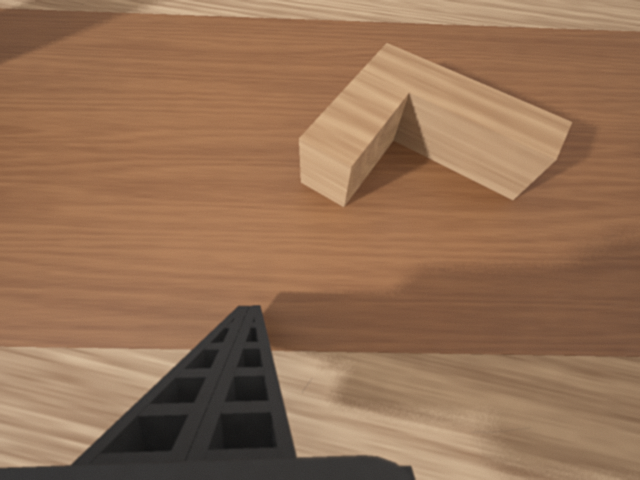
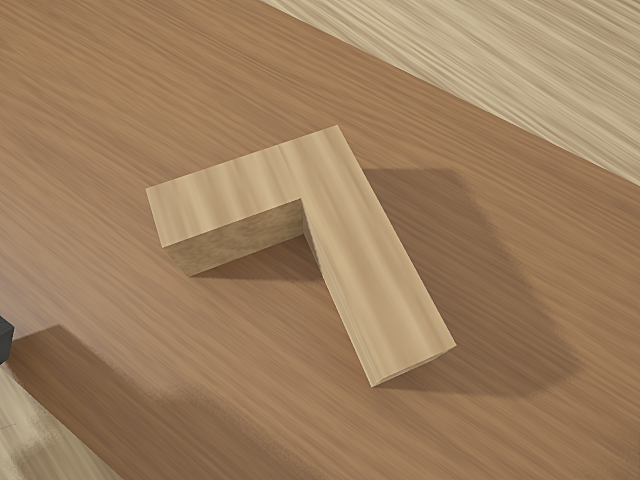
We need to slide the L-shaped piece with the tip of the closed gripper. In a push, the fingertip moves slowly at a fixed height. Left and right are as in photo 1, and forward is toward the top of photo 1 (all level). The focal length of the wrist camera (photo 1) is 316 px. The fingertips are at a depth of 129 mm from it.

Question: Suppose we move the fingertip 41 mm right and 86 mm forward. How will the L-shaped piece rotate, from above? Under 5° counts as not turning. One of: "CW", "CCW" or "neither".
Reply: CW

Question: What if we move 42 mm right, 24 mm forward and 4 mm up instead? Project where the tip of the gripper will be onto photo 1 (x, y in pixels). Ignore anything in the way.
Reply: (351, 264)

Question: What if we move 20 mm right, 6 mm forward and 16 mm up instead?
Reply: (298, 298)

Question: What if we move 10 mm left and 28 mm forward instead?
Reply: (234, 259)
